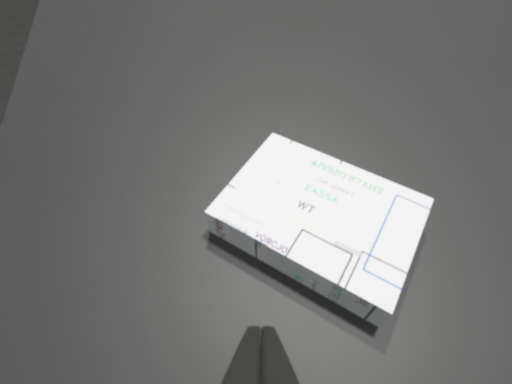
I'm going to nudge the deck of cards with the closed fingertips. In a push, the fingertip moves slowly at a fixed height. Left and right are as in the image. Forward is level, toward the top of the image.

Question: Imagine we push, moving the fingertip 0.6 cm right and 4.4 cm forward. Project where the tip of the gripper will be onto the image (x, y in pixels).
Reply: (272, 227)

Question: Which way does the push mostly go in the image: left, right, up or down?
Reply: up

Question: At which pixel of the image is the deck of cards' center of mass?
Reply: (317, 215)

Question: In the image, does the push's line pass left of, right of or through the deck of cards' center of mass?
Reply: Left of it

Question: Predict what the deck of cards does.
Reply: It slides, and turns clockwise by about 15° (seen from above).

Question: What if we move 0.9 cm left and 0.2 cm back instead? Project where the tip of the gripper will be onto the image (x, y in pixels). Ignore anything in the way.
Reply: (236, 336)
